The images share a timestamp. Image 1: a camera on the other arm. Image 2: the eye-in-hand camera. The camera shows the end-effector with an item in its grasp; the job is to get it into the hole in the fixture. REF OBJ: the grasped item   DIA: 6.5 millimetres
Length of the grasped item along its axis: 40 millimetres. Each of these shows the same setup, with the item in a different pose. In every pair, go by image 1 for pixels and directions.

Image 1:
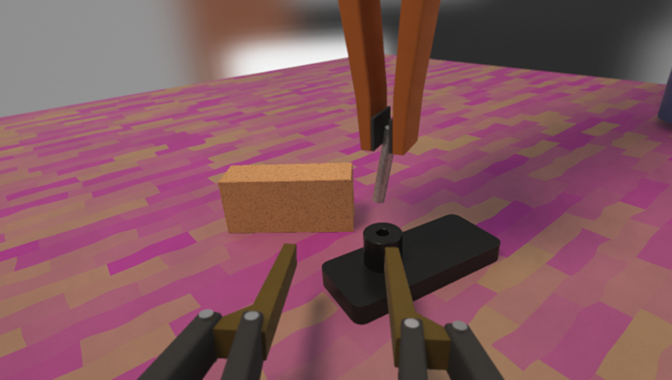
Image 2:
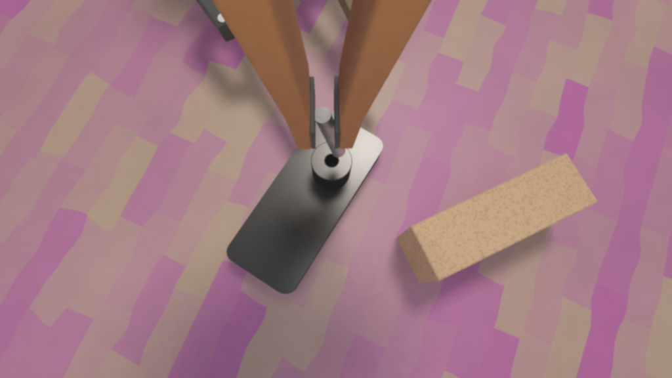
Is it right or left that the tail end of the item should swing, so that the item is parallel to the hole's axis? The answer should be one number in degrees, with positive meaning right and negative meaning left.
-10
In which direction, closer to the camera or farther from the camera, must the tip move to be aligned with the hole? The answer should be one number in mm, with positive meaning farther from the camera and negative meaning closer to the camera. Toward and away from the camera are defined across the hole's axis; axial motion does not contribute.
-3
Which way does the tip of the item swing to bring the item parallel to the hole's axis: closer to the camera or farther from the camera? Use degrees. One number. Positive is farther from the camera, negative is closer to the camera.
-3
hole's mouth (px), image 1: (382, 232)
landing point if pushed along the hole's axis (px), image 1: (378, 229)

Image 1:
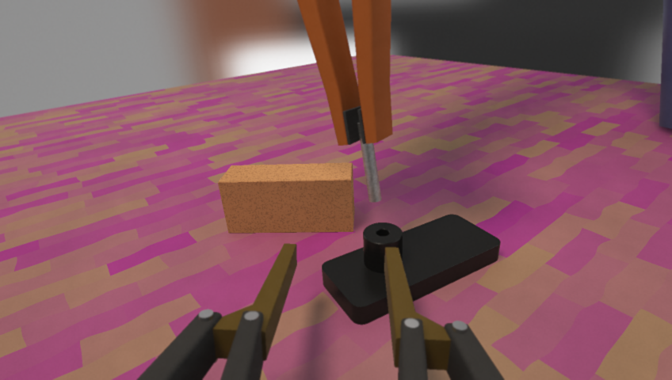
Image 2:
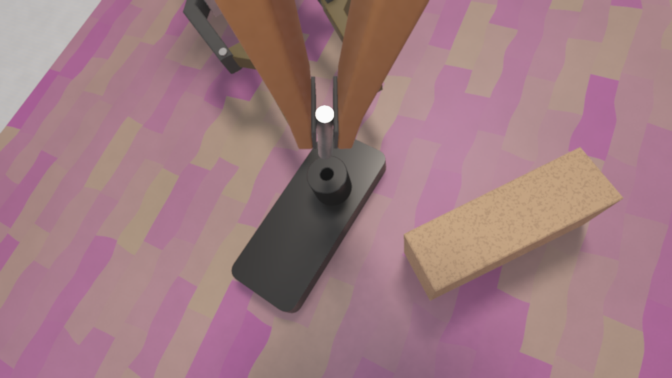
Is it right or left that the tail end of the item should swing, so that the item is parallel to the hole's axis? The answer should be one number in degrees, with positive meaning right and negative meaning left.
+7
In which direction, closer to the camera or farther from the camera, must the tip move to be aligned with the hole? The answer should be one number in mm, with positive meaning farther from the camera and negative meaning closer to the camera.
0
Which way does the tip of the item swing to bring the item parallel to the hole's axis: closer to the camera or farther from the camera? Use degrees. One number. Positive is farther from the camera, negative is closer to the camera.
+10
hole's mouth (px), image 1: (382, 232)
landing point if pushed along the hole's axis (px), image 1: (375, 232)

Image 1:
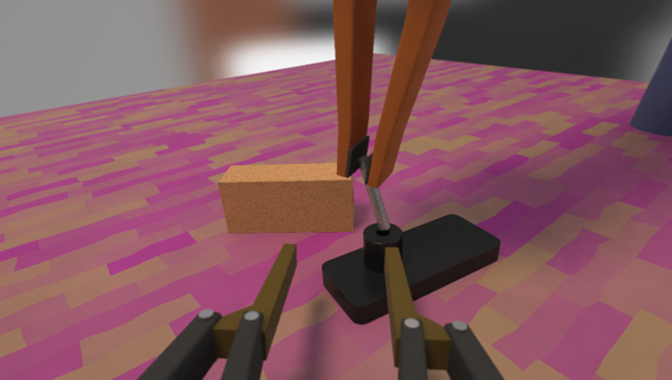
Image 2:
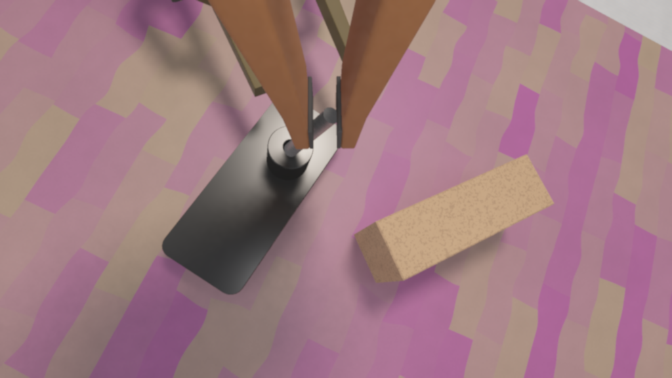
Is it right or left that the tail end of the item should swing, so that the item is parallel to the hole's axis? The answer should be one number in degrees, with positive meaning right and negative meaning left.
+15
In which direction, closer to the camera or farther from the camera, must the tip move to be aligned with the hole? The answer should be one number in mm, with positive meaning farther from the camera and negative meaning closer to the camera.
-2
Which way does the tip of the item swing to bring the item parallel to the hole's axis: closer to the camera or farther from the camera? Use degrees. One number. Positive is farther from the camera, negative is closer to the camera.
+7
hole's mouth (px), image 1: (382, 232)
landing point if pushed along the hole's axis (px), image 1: (384, 230)
